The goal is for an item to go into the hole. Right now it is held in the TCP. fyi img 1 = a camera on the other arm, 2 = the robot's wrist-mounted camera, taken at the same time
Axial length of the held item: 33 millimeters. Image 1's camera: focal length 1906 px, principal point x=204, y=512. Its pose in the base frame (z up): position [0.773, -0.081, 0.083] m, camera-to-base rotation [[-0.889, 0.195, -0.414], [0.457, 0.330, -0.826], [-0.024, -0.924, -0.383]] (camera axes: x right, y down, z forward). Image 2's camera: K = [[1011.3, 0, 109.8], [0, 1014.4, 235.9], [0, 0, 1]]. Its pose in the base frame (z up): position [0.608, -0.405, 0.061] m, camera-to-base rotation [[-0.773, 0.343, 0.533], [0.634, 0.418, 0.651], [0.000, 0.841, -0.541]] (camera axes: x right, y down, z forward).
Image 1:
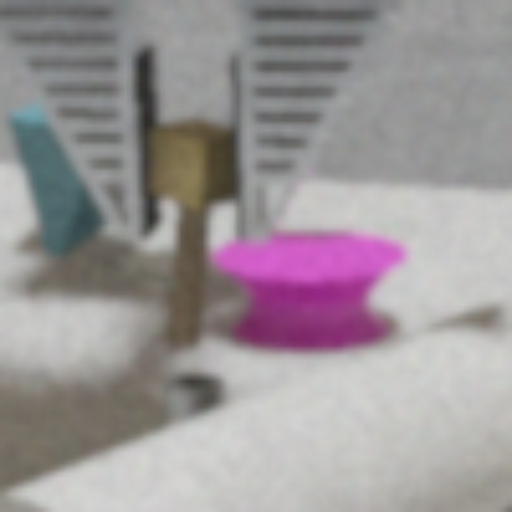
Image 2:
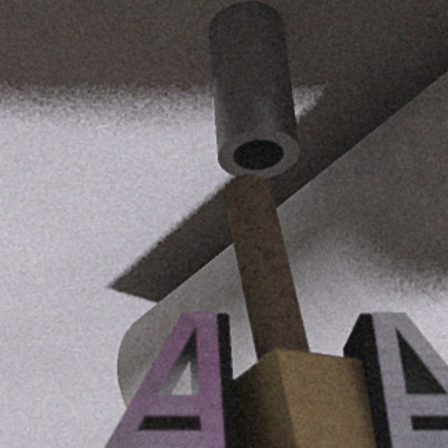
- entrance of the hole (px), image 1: x=194, y=381
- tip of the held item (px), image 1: x=183, y=347
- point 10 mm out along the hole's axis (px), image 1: x=193, y=317
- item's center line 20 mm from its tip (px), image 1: x=193, y=217
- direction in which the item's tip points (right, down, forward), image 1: [-0.08, 0.91, 0.40]
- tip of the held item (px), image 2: x=245, y=183
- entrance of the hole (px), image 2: x=258, y=155
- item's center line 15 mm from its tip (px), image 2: x=272, y=303
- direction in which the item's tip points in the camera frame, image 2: [-0.11, -0.84, 0.54]
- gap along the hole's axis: 4.9 mm
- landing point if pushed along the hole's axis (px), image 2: x=242, y=147
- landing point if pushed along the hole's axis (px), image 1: x=183, y=378
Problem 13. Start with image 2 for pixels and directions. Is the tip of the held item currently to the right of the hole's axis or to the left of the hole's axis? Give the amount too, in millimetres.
1.7 mm left
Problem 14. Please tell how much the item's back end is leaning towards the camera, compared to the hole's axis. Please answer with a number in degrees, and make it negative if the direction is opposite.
-1
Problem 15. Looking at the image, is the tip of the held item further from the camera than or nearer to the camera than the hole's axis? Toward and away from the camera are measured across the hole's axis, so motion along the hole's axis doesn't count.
nearer
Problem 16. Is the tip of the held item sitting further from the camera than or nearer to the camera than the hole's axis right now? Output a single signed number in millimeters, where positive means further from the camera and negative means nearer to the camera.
-1.7
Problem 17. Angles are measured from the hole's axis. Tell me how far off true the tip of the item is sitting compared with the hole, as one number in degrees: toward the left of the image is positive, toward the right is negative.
6°
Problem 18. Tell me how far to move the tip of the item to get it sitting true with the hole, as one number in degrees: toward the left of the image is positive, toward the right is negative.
-6°
